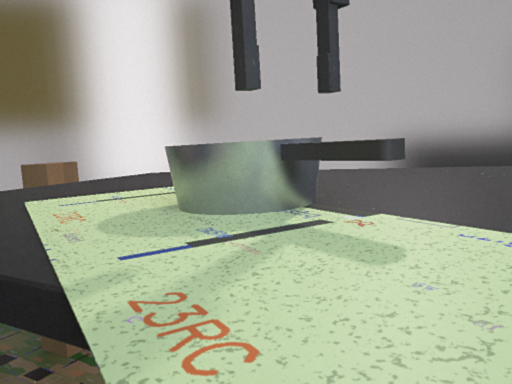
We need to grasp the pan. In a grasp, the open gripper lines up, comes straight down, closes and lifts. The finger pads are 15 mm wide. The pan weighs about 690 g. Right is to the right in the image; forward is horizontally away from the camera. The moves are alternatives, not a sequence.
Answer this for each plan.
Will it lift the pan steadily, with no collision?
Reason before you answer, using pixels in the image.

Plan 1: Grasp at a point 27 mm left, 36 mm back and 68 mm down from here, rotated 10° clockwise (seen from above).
Open fingertips: (218, 181) and (305, 172)
Their height above the table: 36 mm
Way in: a finger hits the pan at (301, 143).
Answer: No.

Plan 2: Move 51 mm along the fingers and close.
Open fingertips: (259, 155) and (326, 149)
Their height above the table: 52 mm
Way in: clear.
The fingers overlap it by 8 mm from their tips.
Width at the pads: 23 mm
Once gripped, the pads press on it head-on.
Weight: about 690 g
Center of mass: (249, 181), 84 mm horizontally from the middle of where it's gripped
That's more twist than the pads can resist.
Answer: No.
